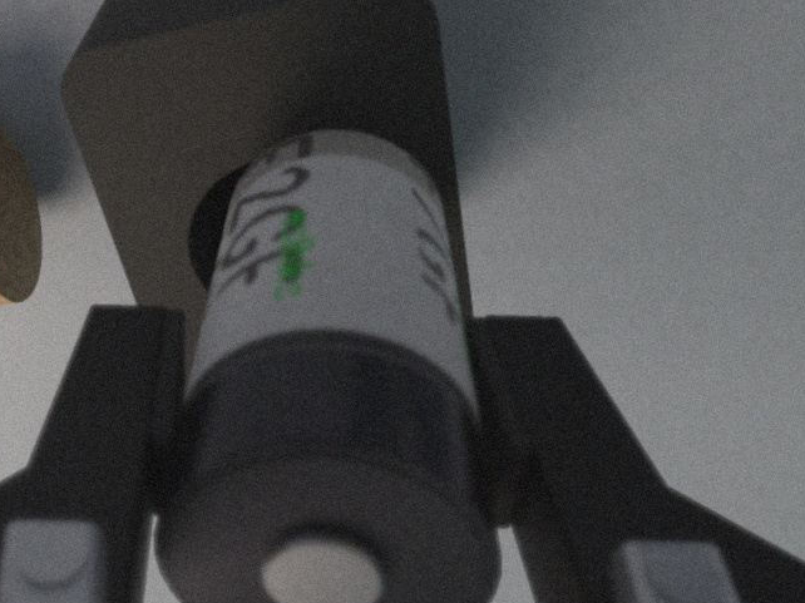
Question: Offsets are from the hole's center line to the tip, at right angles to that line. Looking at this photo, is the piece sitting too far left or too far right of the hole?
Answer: It's sitting too far right.
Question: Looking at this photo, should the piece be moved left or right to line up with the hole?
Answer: It should be moved left.
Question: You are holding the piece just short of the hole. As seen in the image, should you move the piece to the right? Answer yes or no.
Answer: No
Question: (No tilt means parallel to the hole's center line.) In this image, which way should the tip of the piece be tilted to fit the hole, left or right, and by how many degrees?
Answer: Left, 3 degrees
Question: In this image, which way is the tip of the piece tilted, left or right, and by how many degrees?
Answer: Right, 3 degrees
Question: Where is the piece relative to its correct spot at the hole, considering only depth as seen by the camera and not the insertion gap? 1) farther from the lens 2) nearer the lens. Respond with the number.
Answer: 2
